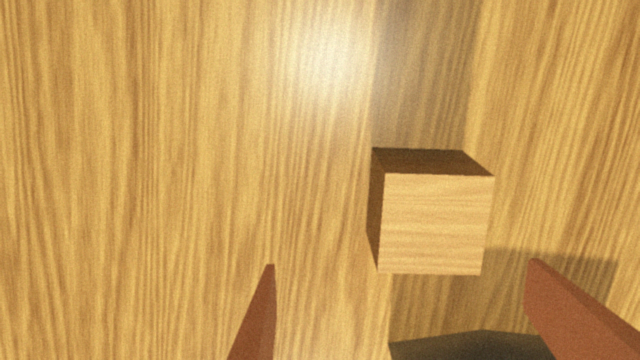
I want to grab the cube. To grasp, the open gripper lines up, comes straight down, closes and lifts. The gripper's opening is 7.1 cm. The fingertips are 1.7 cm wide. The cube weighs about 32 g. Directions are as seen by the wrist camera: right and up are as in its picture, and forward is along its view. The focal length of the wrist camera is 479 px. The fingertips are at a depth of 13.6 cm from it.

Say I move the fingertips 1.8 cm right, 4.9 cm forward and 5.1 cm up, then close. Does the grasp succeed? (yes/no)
no

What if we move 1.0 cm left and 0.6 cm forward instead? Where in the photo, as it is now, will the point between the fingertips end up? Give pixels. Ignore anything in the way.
(362, 281)

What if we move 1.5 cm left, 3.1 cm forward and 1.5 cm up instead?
(344, 221)

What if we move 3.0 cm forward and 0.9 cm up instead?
(386, 239)

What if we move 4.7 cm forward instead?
(380, 258)
